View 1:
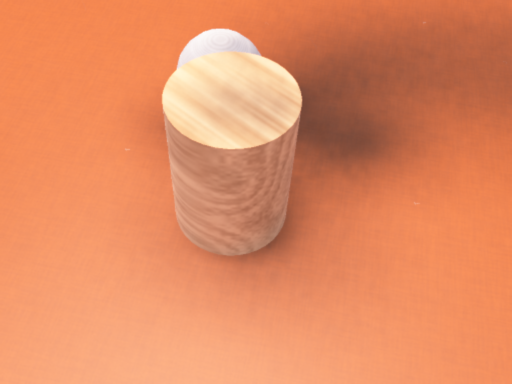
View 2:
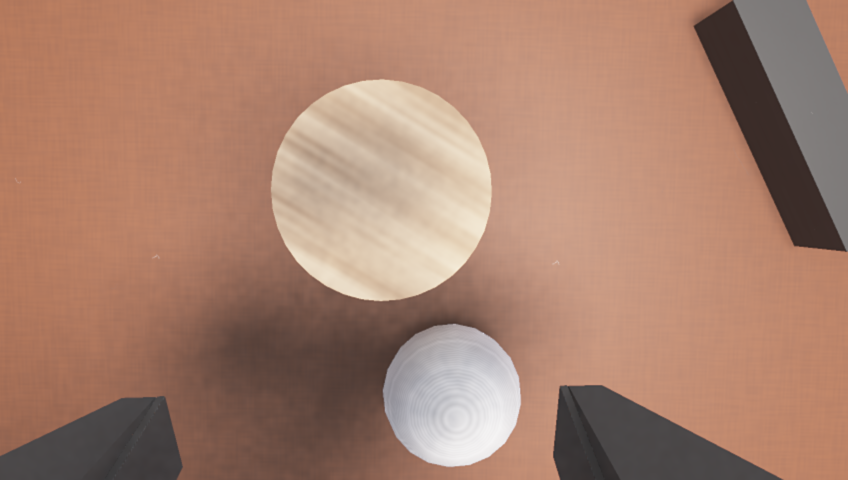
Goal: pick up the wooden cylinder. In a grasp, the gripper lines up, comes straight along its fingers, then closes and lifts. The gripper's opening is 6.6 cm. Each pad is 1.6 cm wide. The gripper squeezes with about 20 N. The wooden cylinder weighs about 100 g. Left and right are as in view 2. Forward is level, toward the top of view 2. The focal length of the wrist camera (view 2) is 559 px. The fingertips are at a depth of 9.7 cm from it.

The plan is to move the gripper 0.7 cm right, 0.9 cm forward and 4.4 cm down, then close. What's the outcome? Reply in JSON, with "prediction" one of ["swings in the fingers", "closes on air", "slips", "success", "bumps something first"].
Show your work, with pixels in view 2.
Open fingertips: [278, 327] and [541, 321]
Their height above the table: 7.5 cm
Way in: clear.
Between the pads: nothing. They close 0.2 cm short of it.
Answer: {"prediction": "closes on air"}
